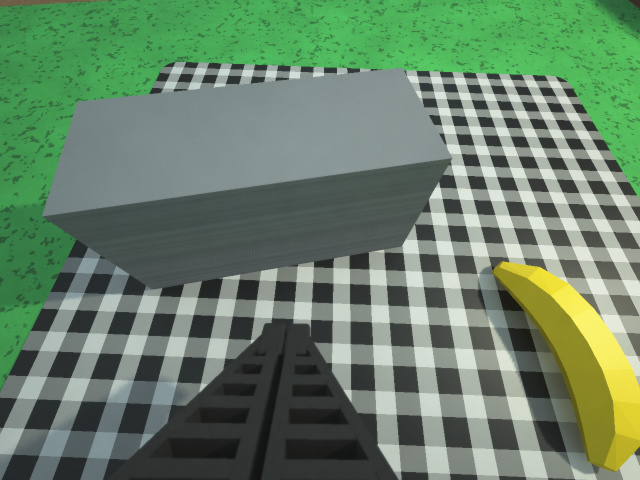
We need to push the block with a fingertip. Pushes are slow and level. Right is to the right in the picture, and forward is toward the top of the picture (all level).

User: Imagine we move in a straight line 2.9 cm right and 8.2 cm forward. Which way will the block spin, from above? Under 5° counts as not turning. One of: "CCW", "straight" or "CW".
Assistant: CCW

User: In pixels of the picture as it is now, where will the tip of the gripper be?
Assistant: (355, 165)

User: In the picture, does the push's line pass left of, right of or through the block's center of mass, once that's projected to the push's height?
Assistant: Right of it

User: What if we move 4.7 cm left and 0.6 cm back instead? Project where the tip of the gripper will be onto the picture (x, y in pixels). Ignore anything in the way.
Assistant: (146, 358)

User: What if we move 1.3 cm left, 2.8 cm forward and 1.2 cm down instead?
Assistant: (262, 276)

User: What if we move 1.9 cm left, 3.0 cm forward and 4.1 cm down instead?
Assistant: (260, 293)

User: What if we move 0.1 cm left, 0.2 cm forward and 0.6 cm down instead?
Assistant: (285, 335)
